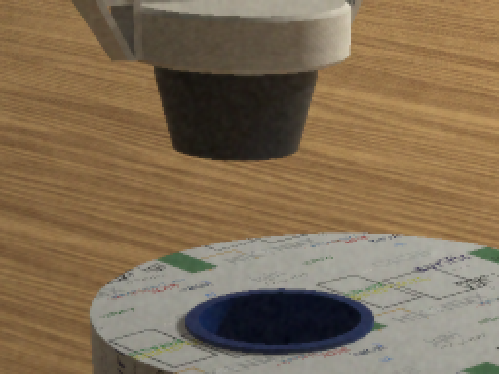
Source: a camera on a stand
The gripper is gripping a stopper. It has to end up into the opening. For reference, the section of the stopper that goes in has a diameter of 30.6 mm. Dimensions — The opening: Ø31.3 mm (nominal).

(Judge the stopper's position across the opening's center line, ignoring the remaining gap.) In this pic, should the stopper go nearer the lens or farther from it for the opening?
Nearer
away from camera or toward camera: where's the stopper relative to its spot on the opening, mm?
away from camera, 8.8 mm
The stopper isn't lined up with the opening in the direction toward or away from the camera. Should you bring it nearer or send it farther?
Nearer
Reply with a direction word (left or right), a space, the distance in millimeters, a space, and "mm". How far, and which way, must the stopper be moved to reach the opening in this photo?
right 7.8 mm
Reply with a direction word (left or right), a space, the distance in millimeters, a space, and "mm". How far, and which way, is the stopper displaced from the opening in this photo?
left 7.8 mm
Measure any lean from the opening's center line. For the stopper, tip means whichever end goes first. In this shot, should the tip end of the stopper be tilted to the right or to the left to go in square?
It should be tilted to the right.
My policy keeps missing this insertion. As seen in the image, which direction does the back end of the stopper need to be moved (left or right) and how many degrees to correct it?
Left, 2 degrees
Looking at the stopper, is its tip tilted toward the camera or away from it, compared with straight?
toward
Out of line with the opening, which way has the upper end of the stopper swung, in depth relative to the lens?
Away from the lens
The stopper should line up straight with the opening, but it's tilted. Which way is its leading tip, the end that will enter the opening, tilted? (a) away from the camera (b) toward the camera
b
